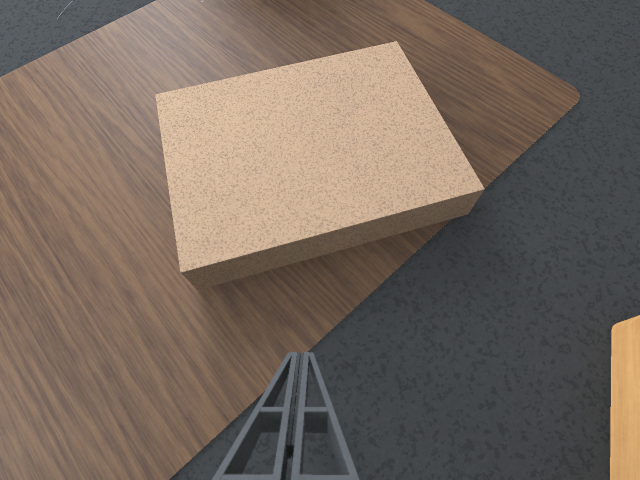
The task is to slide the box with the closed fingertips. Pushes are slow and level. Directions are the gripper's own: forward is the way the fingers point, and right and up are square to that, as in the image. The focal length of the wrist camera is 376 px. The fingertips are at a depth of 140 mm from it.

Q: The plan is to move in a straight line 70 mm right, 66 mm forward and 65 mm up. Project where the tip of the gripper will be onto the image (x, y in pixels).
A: [452, 157]

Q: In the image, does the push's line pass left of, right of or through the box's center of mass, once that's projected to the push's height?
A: Right of it

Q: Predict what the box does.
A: It slides, and turns counterclockwise by about 15° (seen from above).

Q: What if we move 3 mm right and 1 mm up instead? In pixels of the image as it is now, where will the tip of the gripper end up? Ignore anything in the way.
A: [307, 355]

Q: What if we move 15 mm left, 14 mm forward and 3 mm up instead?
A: [265, 329]

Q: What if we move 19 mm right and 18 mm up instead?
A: [353, 315]
